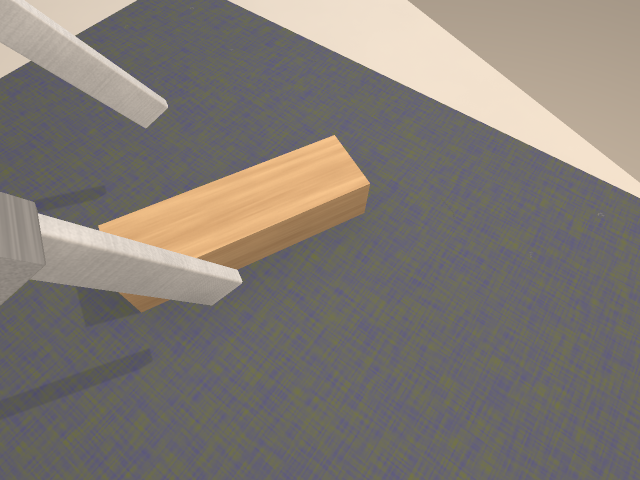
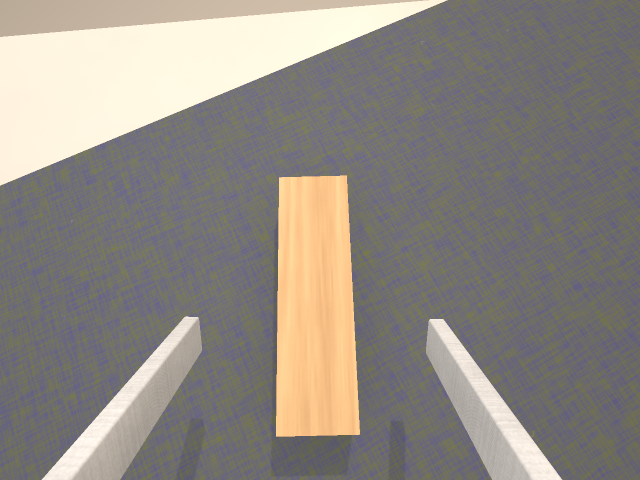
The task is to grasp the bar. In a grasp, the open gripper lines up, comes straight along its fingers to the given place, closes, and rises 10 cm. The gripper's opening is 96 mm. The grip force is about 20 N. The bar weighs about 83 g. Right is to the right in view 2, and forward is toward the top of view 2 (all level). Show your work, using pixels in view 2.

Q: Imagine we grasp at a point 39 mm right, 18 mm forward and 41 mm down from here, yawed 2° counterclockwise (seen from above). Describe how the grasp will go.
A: Open fingertips: [300, 303] and [471, 297]
Their height above the table: 11 mm
Way in: a finger hits the bar at [296, 339].
Answer: A finger hits the bar on the way in.
